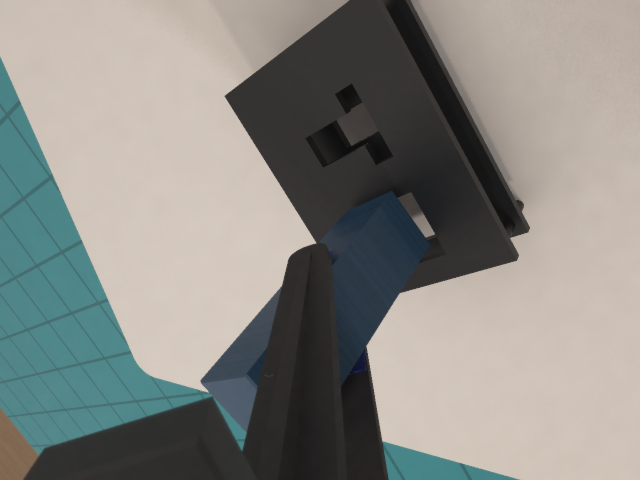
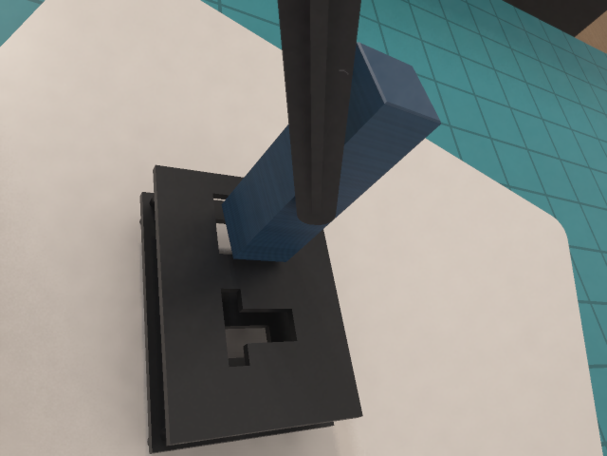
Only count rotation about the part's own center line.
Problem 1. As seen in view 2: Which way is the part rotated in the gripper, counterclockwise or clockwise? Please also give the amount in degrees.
Counterclockwise, 15 deg

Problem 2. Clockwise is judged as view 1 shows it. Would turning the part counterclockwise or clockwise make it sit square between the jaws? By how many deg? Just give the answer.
Clockwise, 15 deg
